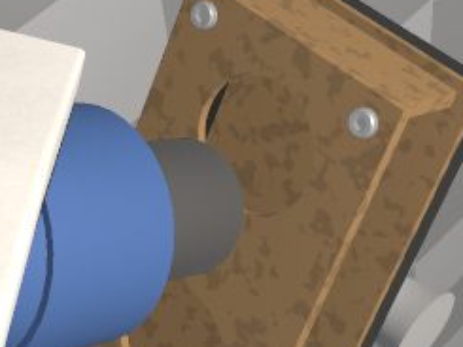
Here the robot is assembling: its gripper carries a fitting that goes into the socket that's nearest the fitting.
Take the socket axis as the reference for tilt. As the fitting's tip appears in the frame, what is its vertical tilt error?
Tip tilted down

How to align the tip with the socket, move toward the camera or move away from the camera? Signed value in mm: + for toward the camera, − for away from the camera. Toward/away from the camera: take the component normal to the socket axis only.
-0.2

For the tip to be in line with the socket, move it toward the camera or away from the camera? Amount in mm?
Away, 0.2 mm

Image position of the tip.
[192, 205]

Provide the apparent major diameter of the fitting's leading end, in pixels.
130 px

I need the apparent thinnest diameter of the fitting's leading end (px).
99 px

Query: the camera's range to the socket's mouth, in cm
21.3 cm

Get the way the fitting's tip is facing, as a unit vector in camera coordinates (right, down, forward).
[0.59, -0.03, 0.80]

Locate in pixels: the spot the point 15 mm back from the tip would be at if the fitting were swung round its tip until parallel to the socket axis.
[124, 224]

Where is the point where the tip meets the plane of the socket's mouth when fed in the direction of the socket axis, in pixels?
[265, 184]

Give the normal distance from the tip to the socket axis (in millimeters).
6.5 mm
